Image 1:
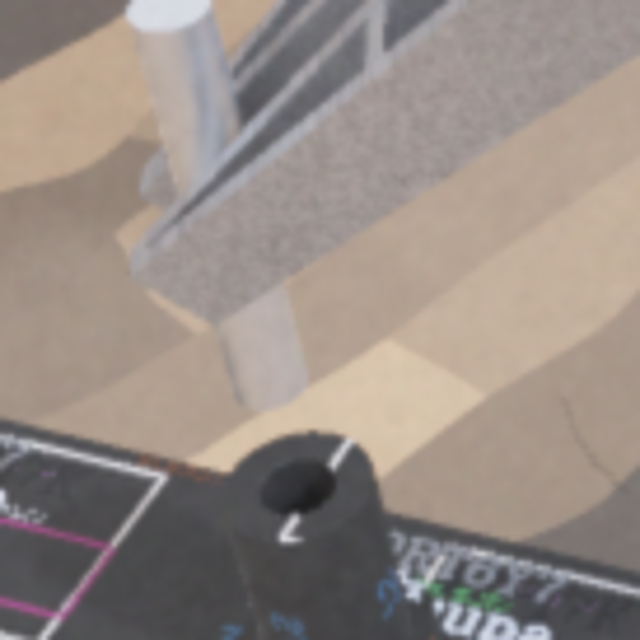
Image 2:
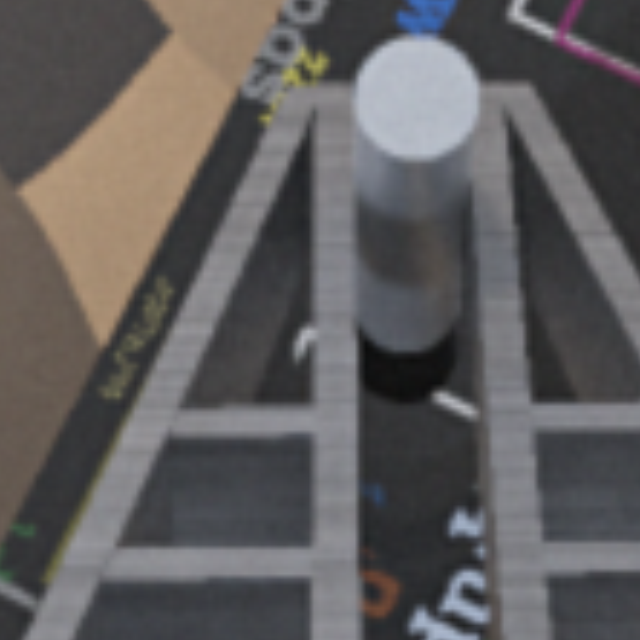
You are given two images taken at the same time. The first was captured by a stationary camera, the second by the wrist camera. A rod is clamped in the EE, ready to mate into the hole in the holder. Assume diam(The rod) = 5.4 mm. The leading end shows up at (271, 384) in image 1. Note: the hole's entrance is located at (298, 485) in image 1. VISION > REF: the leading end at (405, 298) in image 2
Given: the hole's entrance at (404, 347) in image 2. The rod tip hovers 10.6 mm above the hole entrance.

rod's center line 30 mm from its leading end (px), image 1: (183, 58)
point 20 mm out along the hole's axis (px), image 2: (408, 249)
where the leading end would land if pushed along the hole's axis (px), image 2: (404, 348)
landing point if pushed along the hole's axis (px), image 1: (298, 485)

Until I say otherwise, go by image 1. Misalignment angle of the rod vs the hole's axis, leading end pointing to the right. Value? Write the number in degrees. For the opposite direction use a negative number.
0

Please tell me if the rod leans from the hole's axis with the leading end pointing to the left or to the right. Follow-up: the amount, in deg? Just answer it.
0 deg
